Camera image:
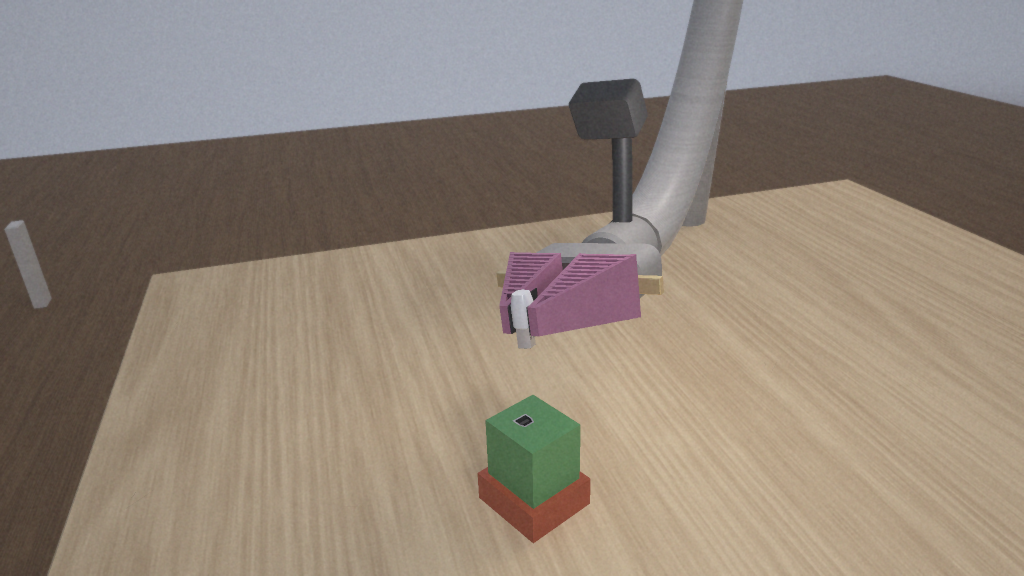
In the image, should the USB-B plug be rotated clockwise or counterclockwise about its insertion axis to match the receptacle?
clockwise
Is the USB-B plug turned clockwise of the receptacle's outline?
No.
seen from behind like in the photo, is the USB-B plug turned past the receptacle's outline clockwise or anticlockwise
anticlockwise
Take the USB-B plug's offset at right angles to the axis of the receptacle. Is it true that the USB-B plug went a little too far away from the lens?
No
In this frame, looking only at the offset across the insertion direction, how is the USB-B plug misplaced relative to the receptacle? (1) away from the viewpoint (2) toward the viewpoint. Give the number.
2
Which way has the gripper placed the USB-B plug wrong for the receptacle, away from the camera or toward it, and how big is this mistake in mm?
Toward the camera, 11.6 mm.
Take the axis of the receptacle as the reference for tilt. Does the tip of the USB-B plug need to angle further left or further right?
Further left
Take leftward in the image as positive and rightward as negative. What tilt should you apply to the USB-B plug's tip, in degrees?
5.7°
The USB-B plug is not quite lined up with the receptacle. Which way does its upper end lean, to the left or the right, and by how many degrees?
To the left, 5.7°
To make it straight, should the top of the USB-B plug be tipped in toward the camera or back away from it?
It should be tipped 10.4 degrees in toward the camera.
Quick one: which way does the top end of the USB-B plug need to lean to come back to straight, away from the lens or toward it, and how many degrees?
Toward the lens, 10.4°
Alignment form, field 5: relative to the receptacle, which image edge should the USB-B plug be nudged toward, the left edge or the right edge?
Left edge
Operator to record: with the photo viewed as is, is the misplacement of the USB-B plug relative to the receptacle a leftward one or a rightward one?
Rightward
